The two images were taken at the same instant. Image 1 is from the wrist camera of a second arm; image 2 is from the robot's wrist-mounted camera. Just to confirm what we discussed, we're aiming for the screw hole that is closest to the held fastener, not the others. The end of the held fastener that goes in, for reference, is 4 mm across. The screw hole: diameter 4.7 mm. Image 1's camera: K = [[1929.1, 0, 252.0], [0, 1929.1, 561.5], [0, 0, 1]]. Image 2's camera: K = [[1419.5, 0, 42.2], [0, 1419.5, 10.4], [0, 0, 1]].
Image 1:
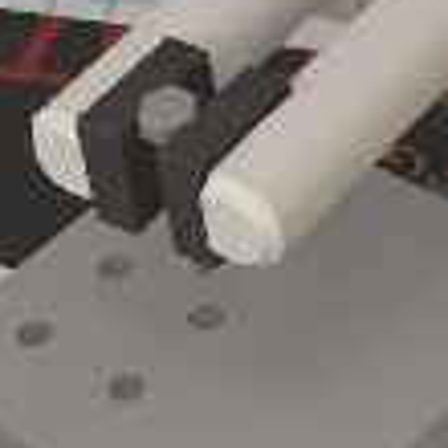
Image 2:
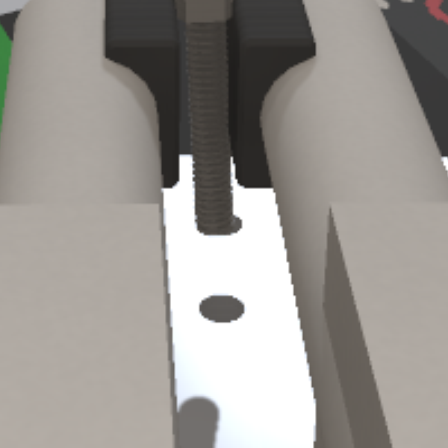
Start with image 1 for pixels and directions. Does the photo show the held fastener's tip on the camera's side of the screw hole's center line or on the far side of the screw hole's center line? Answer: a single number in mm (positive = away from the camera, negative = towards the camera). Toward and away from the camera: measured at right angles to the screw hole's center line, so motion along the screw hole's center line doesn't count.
-1.0
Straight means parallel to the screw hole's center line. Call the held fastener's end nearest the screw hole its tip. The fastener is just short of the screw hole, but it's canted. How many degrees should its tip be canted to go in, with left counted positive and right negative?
+2°
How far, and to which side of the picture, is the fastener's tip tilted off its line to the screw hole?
2° to the right
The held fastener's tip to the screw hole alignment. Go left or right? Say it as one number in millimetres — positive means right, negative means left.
0.1
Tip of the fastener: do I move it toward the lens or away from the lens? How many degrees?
Toward the lens, 4°
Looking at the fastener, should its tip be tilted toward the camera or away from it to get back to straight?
toward
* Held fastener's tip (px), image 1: (198, 267)
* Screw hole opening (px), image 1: (206, 317)
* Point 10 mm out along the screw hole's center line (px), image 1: (198, 259)
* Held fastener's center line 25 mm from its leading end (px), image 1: (169, 115)
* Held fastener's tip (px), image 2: (214, 227)
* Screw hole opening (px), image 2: (221, 308)
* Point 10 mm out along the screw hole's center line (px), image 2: (221, 227)
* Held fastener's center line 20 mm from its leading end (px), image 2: (206, 44)
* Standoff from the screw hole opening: 9.5 mm
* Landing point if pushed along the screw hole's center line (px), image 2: (215, 303)
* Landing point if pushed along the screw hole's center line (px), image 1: (206, 323)
